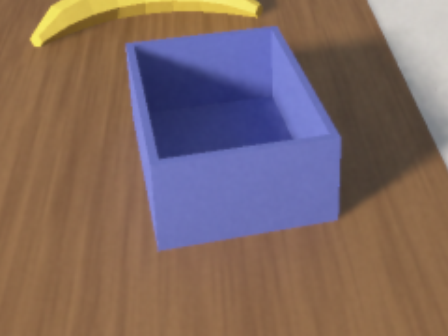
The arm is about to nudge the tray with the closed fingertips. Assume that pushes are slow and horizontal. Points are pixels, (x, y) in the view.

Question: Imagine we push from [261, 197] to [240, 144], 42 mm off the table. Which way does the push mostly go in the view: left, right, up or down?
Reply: up

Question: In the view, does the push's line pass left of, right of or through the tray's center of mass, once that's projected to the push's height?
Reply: Through it

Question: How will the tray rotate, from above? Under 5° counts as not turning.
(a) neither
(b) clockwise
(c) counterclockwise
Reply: a
